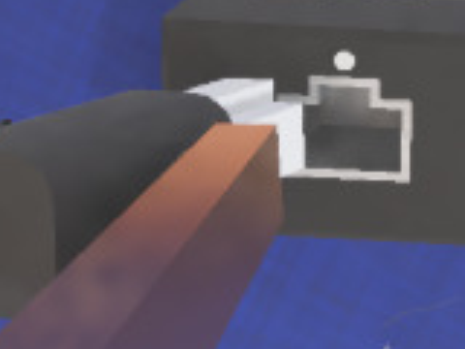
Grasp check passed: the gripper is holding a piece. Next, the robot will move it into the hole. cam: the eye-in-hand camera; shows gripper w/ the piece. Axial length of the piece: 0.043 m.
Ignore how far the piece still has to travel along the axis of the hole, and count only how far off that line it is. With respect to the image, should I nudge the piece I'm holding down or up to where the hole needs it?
down
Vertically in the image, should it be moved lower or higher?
Lower
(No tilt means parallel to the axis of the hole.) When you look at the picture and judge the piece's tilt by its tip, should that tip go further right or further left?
The tip should go further left.
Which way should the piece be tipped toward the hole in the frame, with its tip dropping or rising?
rising
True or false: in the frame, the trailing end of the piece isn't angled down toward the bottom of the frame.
True
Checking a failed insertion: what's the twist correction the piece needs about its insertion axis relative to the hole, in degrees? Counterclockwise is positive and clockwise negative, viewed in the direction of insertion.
-3°
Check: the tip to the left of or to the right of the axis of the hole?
Left
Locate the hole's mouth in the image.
(344, 138)
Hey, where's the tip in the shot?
(252, 131)
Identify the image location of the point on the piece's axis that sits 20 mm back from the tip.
(143, 172)
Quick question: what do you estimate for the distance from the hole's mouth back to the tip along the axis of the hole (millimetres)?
5.1
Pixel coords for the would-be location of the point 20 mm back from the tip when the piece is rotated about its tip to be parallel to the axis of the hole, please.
(195, 198)
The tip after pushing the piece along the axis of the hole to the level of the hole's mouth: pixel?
(265, 117)
